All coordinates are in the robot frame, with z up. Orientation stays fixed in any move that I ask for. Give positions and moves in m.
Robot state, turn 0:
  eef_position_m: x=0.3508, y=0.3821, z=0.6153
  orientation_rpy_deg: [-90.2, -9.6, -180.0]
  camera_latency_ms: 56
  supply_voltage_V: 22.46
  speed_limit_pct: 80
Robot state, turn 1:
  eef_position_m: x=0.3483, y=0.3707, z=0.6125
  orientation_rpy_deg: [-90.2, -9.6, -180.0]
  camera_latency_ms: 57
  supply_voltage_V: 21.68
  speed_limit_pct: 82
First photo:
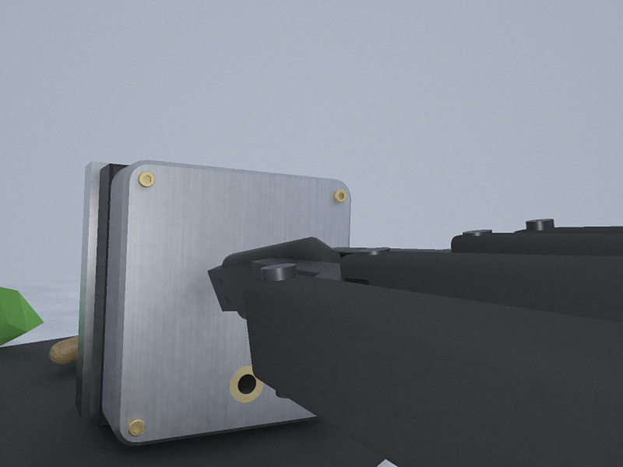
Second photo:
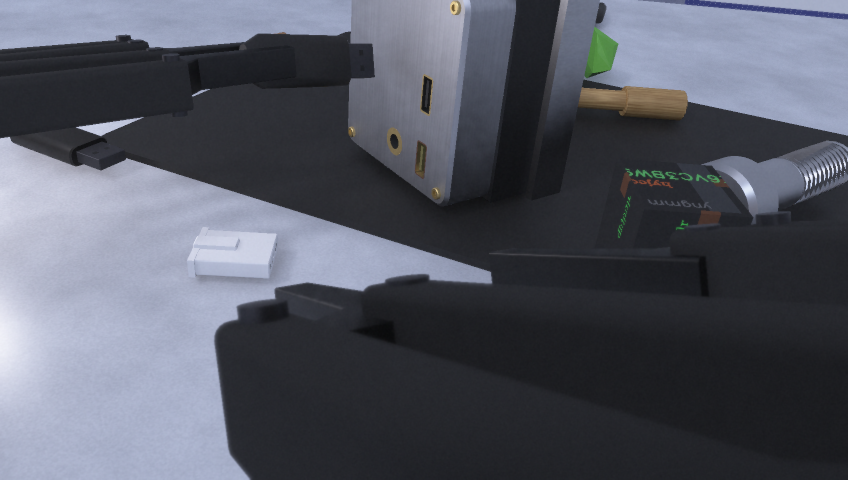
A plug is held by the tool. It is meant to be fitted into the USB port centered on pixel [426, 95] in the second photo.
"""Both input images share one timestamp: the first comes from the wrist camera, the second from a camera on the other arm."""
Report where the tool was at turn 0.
x=0.3508, y=0.3821, z=0.6153
